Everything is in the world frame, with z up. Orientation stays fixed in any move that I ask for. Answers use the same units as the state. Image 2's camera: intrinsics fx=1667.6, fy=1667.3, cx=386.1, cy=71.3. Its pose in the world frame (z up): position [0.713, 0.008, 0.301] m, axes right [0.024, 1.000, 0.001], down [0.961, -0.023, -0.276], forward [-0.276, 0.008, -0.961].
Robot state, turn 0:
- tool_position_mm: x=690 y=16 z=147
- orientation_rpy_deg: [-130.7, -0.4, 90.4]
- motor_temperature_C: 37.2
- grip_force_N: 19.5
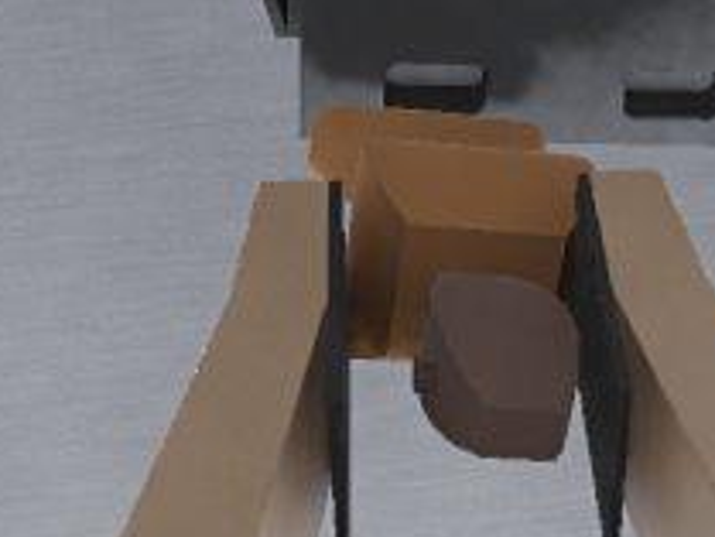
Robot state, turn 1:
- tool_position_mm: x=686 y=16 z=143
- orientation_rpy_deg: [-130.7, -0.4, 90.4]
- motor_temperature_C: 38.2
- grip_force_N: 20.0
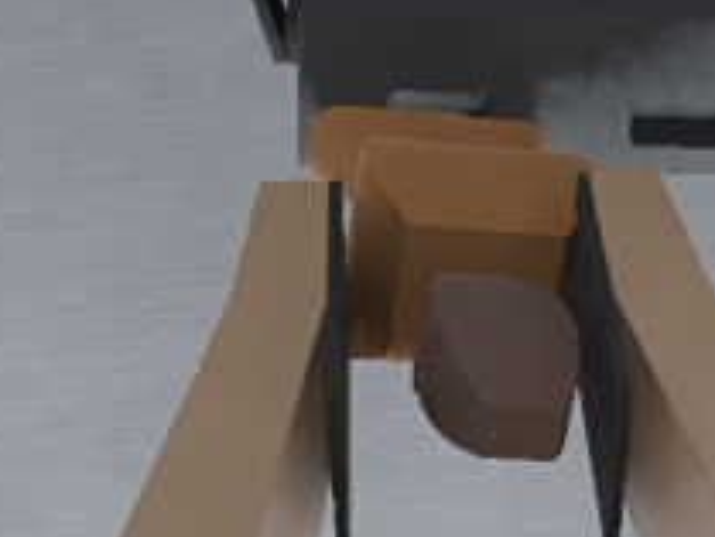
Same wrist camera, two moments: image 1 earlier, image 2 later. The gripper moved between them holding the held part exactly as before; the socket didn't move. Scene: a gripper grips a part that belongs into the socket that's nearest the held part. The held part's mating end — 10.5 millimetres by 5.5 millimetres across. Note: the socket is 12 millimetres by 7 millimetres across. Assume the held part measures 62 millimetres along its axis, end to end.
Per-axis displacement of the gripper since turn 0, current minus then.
x=-4 y=0 z=-4

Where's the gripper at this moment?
x=686 y=16 z=143

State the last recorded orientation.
[-130.7, -0.4, 90.4]
